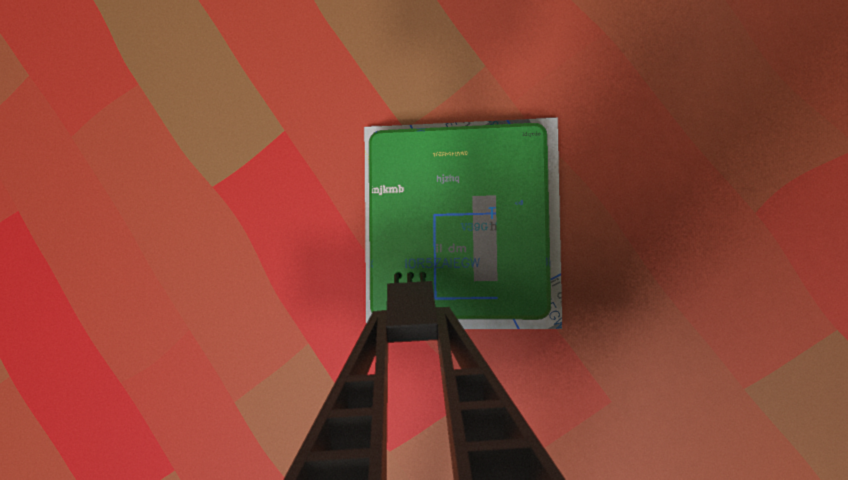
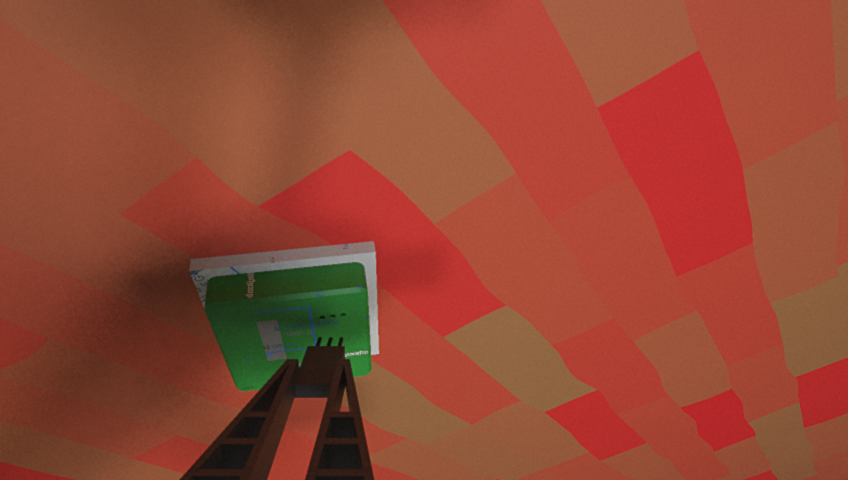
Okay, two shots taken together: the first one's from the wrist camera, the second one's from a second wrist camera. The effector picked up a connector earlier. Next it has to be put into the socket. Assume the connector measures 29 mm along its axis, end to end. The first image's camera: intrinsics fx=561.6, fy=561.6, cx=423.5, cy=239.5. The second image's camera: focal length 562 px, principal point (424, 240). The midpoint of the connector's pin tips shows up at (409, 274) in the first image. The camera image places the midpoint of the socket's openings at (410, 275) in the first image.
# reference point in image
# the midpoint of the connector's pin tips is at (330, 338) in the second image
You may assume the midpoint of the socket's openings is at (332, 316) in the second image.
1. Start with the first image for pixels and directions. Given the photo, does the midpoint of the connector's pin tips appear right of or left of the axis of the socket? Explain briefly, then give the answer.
Tip at (409, 274), socket at (410, 275)
Gap along the axis ≈ 8.5 mm
Pushed straight in, it lands at (414, 274)
Its miss has a component of 3.9 px right
Scale that way ≈ 3.46 px/mm
Offset = 3.9 / 3.46 = 1.1 mm
=> Right

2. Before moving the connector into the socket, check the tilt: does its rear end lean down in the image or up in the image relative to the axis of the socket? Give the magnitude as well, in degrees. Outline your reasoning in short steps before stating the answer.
Tip at (409, 274)
20 mm back along its center line: (411, 313)
If it were straight, that would be at (394, 276)
The difference has a component of 37.5 px down in the image
At about 4.24 px/mm, that's 37.5 / 4.24 = 8.8 mm
Its rear end leans asin(8.8 / 20) = 26° that way, so its tip points up in the image
=> 26° down

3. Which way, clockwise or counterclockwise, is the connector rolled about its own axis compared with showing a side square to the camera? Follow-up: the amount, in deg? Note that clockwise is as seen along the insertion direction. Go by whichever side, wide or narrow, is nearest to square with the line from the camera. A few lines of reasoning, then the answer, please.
Across its tip, its midline runs from (394, 275) to (424, 274)
Square to the camera, that would run from (394, 275) to (424, 274)
So it's rolled about 0°
=> 0°

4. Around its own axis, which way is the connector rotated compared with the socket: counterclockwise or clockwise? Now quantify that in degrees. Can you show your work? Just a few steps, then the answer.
Across its tip, its midline runs from (394, 275) to (424, 274)
Matched to the socket, that would run from (394, 275) to (424, 274)
So it's rolled about 0°
=> 0°

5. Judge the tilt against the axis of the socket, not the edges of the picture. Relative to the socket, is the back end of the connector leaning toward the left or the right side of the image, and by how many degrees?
Toward the right side, 10 degrees

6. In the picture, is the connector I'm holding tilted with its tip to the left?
Yes
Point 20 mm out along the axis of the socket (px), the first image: (397, 277)
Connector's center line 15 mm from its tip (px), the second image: (323, 364)
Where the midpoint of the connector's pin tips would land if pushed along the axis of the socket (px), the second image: (329, 317)

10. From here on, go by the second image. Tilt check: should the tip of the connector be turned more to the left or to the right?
left

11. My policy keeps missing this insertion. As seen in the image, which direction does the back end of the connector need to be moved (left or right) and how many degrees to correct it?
Right, 11 degrees
